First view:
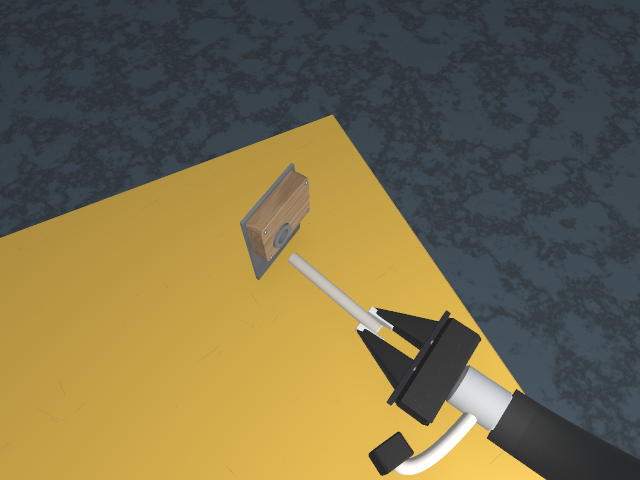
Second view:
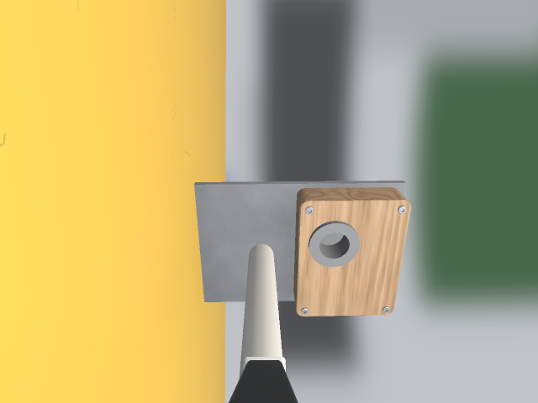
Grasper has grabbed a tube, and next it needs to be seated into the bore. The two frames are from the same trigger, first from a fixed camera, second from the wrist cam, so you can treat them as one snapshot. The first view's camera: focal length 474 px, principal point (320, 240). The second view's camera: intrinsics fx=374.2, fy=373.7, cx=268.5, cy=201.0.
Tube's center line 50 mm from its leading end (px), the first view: (324, 284)
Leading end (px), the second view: (261, 255)
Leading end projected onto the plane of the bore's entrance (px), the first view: (287, 254)
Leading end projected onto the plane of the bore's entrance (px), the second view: (261, 248)
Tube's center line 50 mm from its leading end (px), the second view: (261, 299)
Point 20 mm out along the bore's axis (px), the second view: (341, 264)
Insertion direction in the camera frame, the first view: [-0.84, -0.47, 0.28]
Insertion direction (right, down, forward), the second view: [-0.02, -0.41, 0.91]
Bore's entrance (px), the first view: (283, 236)
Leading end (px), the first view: (292, 257)
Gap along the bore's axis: 7.6 mm

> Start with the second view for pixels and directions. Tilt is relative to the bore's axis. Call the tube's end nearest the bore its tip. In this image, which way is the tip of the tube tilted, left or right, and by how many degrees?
Left, 2 degrees

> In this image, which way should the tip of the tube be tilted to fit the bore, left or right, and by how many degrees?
Right, 2 degrees
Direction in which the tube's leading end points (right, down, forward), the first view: [-0.73, -0.59, 0.34]
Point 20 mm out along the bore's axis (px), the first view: (298, 245)

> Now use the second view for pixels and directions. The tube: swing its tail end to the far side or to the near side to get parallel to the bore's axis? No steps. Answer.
Far side
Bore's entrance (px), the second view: (334, 245)

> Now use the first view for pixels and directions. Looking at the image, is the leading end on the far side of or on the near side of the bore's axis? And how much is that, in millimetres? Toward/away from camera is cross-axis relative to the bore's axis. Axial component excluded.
Far side, 40.3 mm

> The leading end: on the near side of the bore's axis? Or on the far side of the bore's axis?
Far side

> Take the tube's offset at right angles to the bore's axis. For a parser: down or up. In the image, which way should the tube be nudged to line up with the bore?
up

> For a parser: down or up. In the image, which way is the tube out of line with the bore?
down
